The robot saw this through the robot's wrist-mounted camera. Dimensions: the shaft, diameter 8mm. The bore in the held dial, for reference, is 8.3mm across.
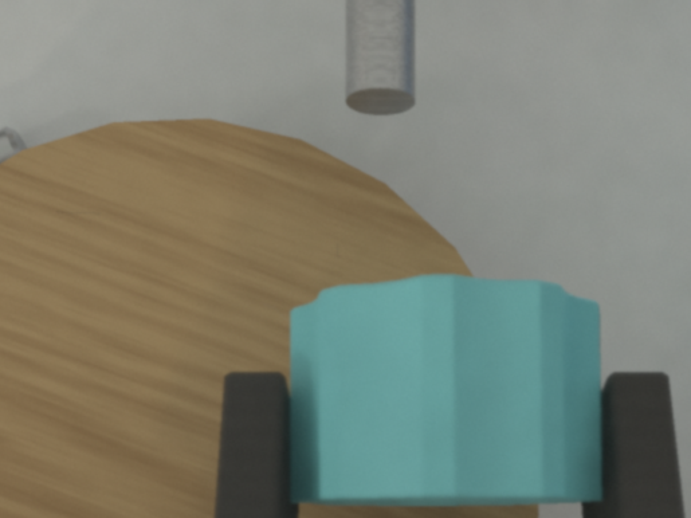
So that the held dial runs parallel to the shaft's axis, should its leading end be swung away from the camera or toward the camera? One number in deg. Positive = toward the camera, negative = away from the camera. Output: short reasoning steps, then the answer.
Leading end at (444, 313)
10 mm back along its center line: (444, 408)
If it were straight, that would be at (444, 409)
The difference has a component of 0.3 px toward the camera
At about 0.92 px/mm, that's 0.3 / 0.92 = 0.3 mm
Its tail end leans asin(0.3 / 10) = 2° that way, so its leading end points away from the camera
Final answer: 2
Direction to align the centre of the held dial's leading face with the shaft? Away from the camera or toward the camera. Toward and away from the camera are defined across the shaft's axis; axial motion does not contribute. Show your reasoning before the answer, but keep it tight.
Leading end at (444, 313), shaft at (380, 101)
Gap along the axis ≈ 26.0 mm
Pushed straight on, it lands at (443, 65)
Its miss has a component of 36.4 px toward the camera
Scale that way ≈ 3.8 px/mm
Offset = 36.4 / 3.8 = 9.6 mm
Final answer: Away
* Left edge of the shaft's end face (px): (345, 102)
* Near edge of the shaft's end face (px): (379, 87)
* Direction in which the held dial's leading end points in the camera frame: [-0.01, -1.00, 0.06]
